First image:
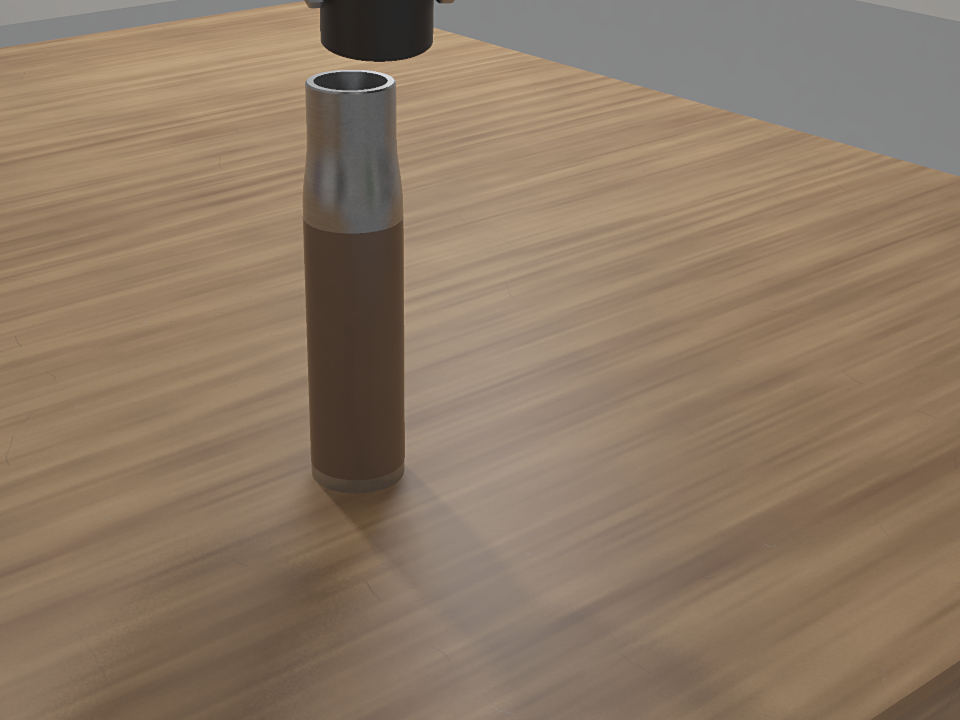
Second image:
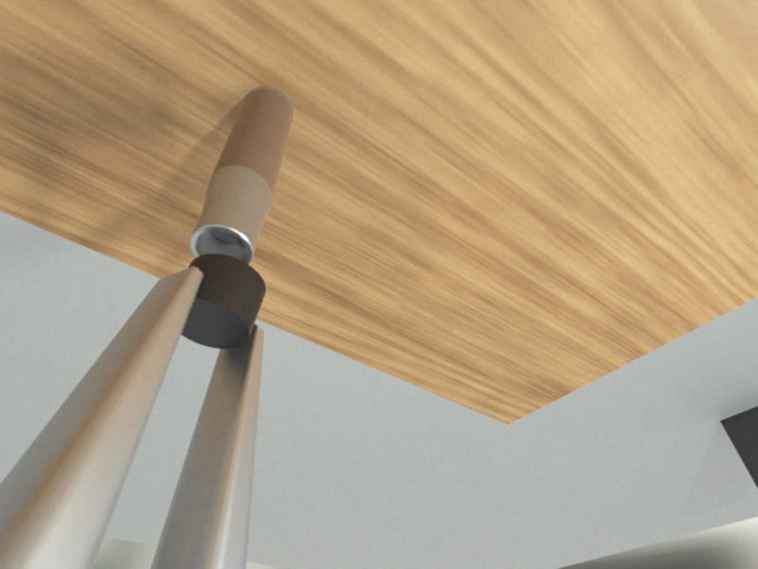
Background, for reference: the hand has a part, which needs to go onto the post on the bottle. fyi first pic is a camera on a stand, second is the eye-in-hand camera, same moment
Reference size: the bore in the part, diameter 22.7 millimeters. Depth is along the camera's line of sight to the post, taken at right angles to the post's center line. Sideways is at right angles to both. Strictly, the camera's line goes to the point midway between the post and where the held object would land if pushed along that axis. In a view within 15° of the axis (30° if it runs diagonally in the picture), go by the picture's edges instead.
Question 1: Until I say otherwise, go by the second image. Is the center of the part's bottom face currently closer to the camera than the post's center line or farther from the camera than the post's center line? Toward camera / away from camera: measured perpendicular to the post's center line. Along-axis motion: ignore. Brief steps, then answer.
The second image: leading end at [228, 280], post at [221, 250]
The first image: leading end at [376, 41], post at [350, 80]
Let g be the gap along the axis, d the offset away from the second image's camera, and s the offset to the right in the second image
s ≈ 5.2 mm
In the second image it looks 9.4 mm out along the axis: 0.7 g + 0.71 d - 0.02 s = 9.4
In the first image it looks 9.4 mm out along the axis: 0.97 g - 0.17 d + 0.19 s = 9.4
Solving: g = 9.4 mm, d = 4.1 mm
Answer: farther
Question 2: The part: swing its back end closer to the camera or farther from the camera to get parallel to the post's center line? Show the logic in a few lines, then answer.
Leading end at [228, 280]
10 mm back along its center line: [218, 302]
If it were straight, that would be at [221, 301]
The difference has a component of 1.9 px farther from the camera
At about 1.92 px/mm, that's 1.9 / 1.92 = 1.0 mm
Its back end leans asin(1.0 / 10) = 6° that way, so its leading end points closer to the camera
Answer: closer
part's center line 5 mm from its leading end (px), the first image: [376, 21]
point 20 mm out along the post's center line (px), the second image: [207, 290]
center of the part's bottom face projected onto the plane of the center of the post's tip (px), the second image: [233, 262]
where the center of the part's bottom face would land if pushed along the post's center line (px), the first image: [377, 79]
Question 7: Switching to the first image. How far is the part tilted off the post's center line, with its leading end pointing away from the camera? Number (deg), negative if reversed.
8
